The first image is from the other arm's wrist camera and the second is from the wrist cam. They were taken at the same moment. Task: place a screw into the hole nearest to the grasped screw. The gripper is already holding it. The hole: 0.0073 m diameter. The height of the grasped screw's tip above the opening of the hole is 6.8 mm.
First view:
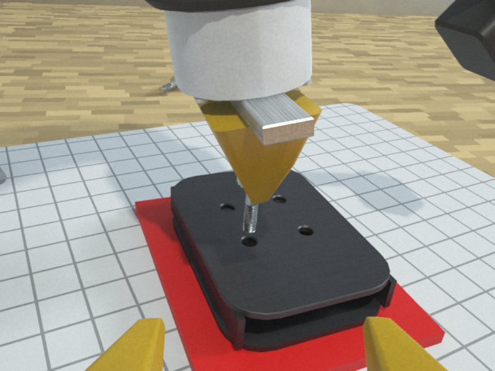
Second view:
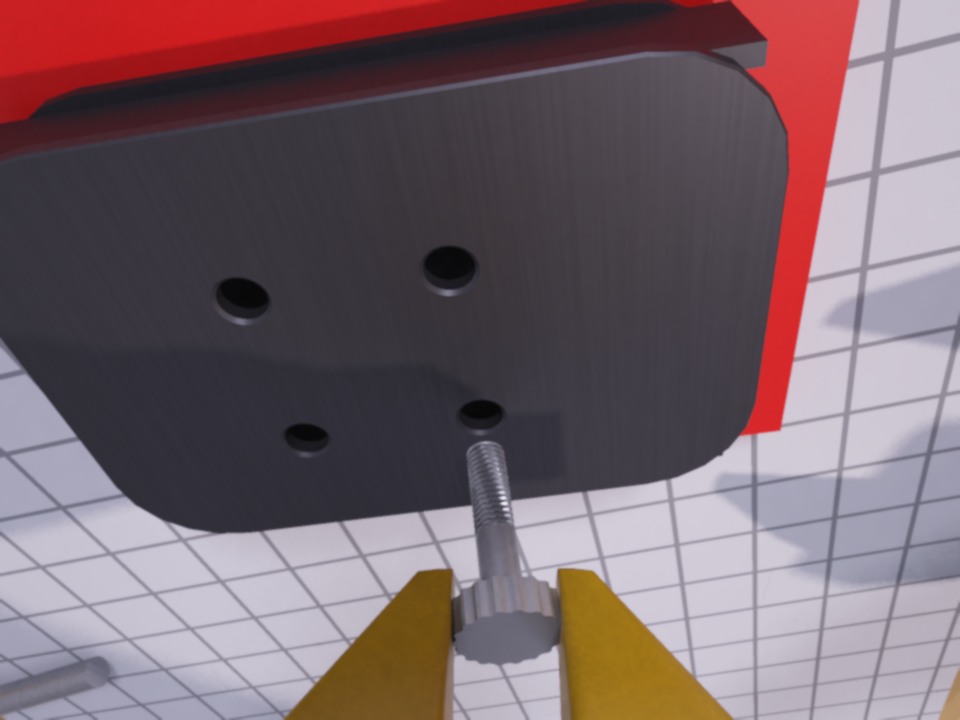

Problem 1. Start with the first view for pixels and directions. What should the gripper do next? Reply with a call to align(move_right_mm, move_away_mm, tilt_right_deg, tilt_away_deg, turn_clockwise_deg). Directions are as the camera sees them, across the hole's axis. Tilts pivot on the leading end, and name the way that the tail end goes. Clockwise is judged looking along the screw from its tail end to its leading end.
align(0.6, 0.5, 0, 3, 0)
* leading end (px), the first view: (249, 229)
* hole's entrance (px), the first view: (249, 241)
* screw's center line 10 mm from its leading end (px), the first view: (250, 211)
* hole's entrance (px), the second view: (481, 417)
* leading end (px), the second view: (485, 452)
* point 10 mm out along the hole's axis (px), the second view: (483, 465)
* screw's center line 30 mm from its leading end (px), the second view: (508, 633)
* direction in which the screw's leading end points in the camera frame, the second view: [-0.09, -0.68, 0.73]
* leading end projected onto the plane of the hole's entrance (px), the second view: (483, 420)
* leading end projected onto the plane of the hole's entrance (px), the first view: (248, 241)
